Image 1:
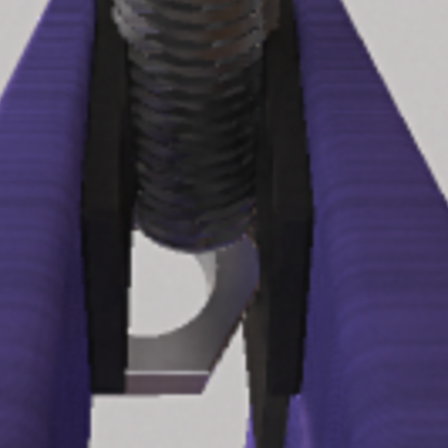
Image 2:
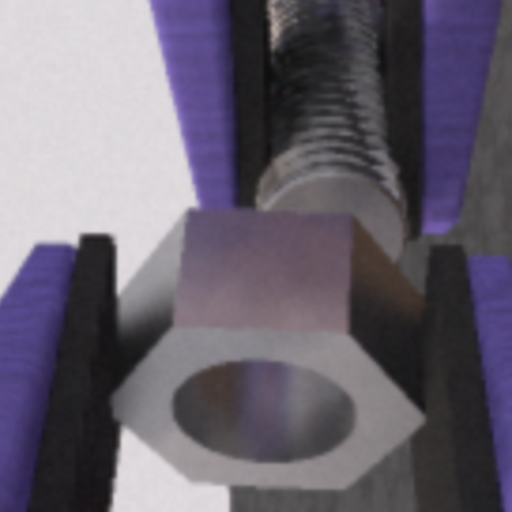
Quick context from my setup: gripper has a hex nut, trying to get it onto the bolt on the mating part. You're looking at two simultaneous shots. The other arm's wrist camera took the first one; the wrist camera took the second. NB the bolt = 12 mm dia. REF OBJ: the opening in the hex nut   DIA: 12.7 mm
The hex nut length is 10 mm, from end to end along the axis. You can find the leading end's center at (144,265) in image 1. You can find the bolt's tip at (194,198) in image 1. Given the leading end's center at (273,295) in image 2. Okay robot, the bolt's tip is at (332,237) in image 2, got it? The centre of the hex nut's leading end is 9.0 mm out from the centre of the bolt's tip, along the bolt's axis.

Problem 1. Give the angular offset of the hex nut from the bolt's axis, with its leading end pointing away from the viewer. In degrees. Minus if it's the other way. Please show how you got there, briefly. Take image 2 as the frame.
Leading end at (273,295)
10 mm back along its center line: (264,411)
If it were straight, that would be at (271,382)
The difference has a component of 33.1 px away from the viewer
At about 11.51 px/mm, that's 33.1 / 11.51 = 2.9 mm
Its back end leans asin(2.9 / 10) = 17° that way, so its leading end points toward the viewer
=> -17
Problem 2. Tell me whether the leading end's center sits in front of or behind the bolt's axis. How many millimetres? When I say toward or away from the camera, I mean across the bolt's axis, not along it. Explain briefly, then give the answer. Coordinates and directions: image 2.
Image 2: leading end at (273,295), bolt at (332,237)
Image 1: leading end at (144,265), bolt at (194,198)
Let g be the gap along the axis, d the offset away from image 2's camera, and s the offset to the right in image 2
s ≈ -4.4 mm
In image 2 it looks 4.0 mm out along the axis: 0.55 g + 0.83 d + 0.03 s = 4.0
In image 1 it looks 6.0 mm out along the axis: 0.57 g - 0.82 d - 0.03 s = 6.0
Solving: g = 8.9 mm, d = -0.9 mm
=> In front, 0.9 mm
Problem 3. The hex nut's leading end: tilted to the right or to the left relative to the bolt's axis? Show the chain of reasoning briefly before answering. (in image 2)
Leading end at (273,295)
10 mm back along its center line: (264,411)
If it were straight, that would be at (271,382)
The difference has a component of 8.6 px to the left
At about 14.82 px/mm, that's 8.6 / 14.82 = 0.6 mm
Its back end leans asin(0.6 / 10) = 3° that way, so its leading end points to the right
=> Right
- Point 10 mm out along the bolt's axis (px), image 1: (194,261)
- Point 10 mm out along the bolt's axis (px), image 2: (335,314)
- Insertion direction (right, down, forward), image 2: [0.01, -0.60, 0.80]
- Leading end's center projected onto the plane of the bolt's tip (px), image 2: (274,226)
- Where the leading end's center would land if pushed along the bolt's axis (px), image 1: (142,208)
